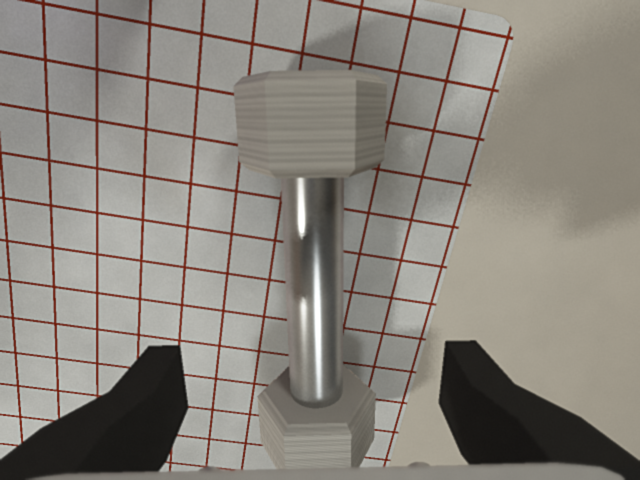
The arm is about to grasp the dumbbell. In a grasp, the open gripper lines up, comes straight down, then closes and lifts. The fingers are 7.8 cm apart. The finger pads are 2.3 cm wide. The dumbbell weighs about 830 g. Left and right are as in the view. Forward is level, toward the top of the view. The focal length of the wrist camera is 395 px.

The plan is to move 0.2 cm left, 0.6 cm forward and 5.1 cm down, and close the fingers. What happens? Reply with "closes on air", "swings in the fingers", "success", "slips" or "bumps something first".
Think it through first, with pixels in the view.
Open fingertips: [214, 287] and [400, 284]
Their height above the table: 2.2 cm
Way in: clear.
The fingers overlap it by 1.4 cm from their tips.
Width at the pads: 2.3 cm
Once gripped, the pads press on it head-on.
Weight: about 830 g
Center of mass: [314, 289], 0.1 cm horizontally from the middle of where it's gripped
The pads can hold that.
Answer: success
